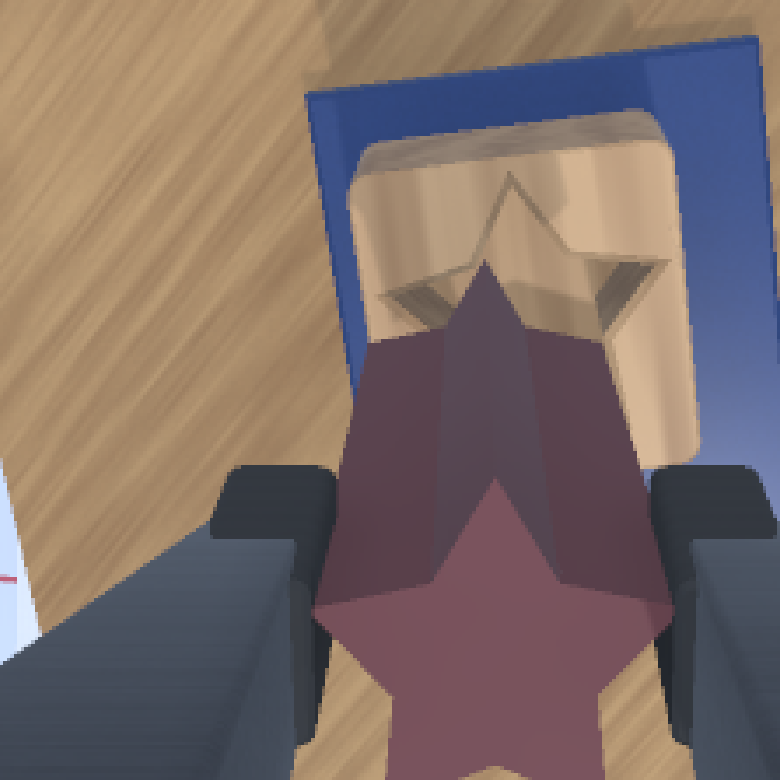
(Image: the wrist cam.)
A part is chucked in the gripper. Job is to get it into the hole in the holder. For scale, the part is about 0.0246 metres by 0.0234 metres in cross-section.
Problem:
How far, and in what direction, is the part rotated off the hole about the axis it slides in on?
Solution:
7 degrees clockwise
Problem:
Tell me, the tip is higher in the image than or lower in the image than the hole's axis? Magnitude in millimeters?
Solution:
Lower, 0.4 mm
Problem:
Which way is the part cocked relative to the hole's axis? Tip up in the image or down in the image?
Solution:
Down
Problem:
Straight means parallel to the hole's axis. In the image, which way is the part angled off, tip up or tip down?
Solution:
Tip down
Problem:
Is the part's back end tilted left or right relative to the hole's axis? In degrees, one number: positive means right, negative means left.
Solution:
1
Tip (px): [485, 379]
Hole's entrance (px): [528, 324]
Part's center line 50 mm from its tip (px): [490, 522]
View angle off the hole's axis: 15 degrees
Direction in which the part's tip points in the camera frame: [-0.01, -0.30, 0.95]
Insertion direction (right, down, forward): [0.00, -0.35, 0.94]
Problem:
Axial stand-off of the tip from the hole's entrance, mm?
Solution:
Hard to tell when looking along the axis: roughly 6 to 29 mm. A side view would settle it.
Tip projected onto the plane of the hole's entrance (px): [485, 327]
